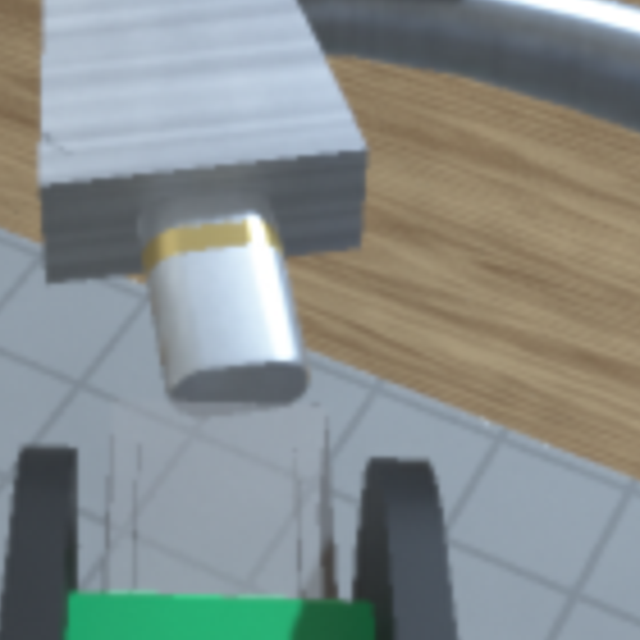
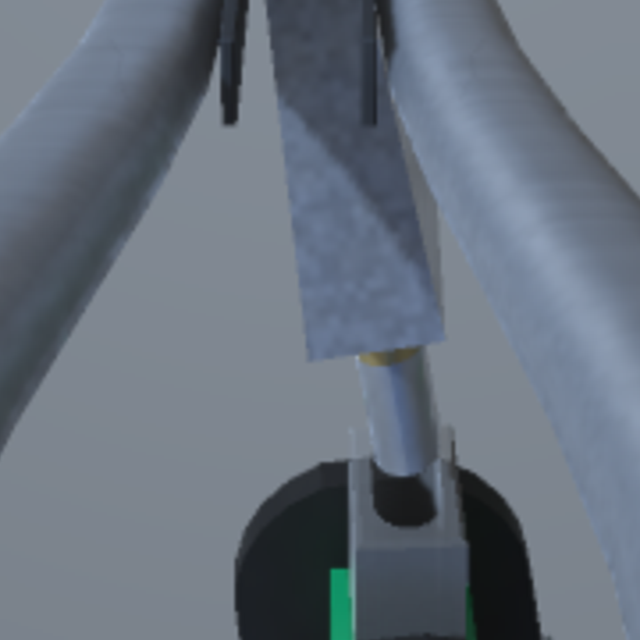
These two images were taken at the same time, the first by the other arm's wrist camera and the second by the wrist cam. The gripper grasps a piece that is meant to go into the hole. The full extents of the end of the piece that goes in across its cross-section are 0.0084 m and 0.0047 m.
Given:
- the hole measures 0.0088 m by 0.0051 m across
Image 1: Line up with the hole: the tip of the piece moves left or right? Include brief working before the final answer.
Leading end at (240, 389), hole at (217, 450)
Gap along the axis ≈ 4.9 mm
Pushed straight in, it lands at (240, 451)
Its miss has a component of 23.8 px right
Scale that way ≈ 18.11 px/mm
Offset = 23.8 / 18.11 = 1.3 mm
Answer: left
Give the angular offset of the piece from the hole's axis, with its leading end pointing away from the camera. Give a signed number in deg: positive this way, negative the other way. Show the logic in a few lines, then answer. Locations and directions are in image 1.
Leading end at (240, 389)
30 mm back along its center line: (165, 31)
If it were straight, that would be at (236, 85)
The difference has a component of 61.3 px towards the camera
At about 12.2 px/mm, that's 61.3 / 12.2 = 5.0 mm
Its back end leans asin(5.0 / 30) = 10° that way, so its leading end points away from the camera
Answer: +10
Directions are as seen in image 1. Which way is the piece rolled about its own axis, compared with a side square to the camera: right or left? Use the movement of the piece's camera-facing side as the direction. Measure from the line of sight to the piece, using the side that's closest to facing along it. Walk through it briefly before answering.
Across its leading end, its midline runs from (171, 397) to (308, 381)
Square to the camera, that would run from (172, 403) to (307, 375)
So it's rolled about 8° right
Answer: right
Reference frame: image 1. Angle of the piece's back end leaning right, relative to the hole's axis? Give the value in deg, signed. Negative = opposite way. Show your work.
Leading end at (240, 389)
30 mm back along its center line: (165, 31)
If it were straight, that would be at (236, 85)
The difference has a component of 69.5 px left
At about 14.8 px/mm, that's 69.5 / 14.8 = 4.7 mm
Its back end leans asin(4.7 / 30) = 9° that way, so its leading end points right
Answer: -9
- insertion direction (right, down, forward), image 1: [-0.03, 0.51, -0.86]
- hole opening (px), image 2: (406, 480)
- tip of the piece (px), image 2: (407, 440)
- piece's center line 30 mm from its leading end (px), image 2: (336, 50)
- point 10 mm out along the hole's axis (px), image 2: (407, 369)
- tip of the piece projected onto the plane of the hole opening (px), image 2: (407, 494)
